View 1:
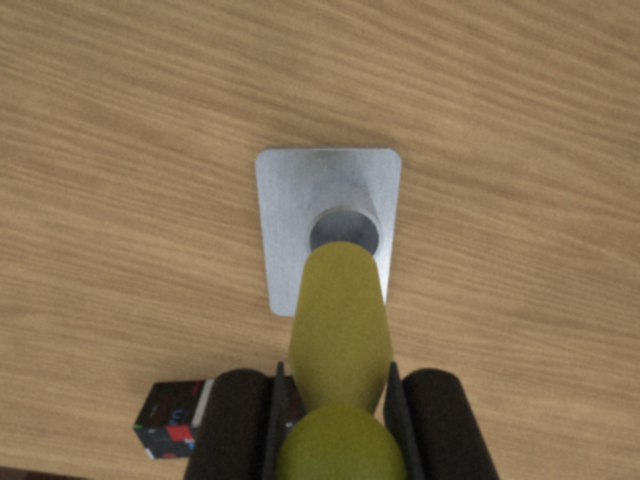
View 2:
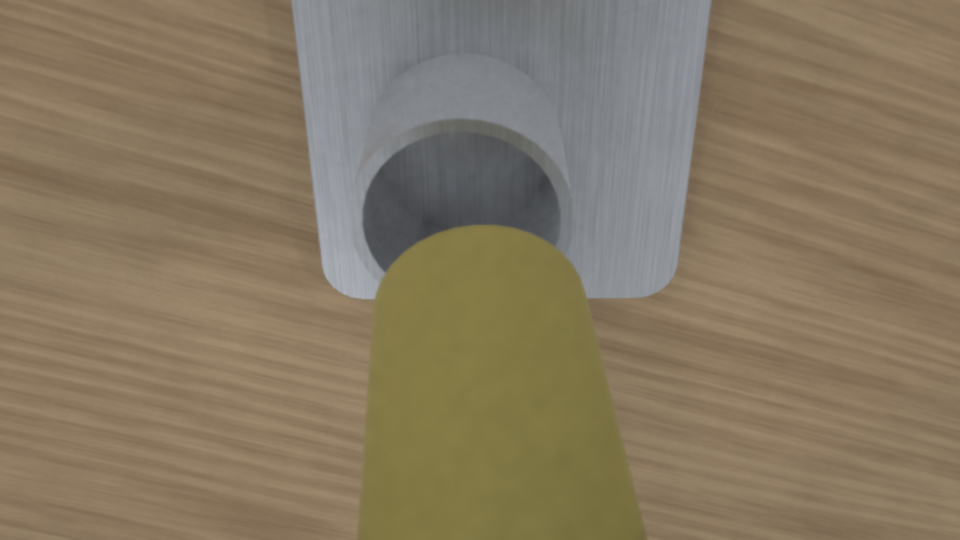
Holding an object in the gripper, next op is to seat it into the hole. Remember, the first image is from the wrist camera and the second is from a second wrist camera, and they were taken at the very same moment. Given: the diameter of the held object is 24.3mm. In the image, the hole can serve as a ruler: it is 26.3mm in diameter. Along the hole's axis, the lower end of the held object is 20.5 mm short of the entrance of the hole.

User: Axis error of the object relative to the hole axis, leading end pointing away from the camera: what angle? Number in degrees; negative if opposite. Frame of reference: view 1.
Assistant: +2.6

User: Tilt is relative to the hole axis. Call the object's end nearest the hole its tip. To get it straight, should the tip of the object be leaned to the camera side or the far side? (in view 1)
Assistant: Lean it 2.6° to the camera side.

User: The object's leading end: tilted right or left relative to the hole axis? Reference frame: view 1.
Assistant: Right

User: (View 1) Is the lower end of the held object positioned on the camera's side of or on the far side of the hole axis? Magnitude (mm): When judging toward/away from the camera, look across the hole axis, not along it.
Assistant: Camera's side, 0.3 mm

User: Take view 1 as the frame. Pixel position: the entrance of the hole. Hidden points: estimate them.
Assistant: [344, 241]

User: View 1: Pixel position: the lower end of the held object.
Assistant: [340, 273]

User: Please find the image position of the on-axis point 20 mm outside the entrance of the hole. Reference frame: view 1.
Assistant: [347, 272]

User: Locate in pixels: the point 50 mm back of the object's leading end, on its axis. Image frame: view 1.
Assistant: [340, 418]

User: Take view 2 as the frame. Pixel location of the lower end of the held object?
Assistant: [480, 313]

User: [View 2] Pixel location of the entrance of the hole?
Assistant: [461, 223]

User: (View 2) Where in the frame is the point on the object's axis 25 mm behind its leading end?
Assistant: [494, 478]

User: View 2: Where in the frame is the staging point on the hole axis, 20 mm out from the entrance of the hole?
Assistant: [458, 310]

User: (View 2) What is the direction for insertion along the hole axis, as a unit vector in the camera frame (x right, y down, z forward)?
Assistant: [0.00, -0.54, 0.84]

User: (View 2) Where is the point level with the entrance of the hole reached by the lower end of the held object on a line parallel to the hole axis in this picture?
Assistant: [480, 223]

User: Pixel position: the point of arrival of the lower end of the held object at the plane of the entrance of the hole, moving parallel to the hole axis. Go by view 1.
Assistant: [337, 241]
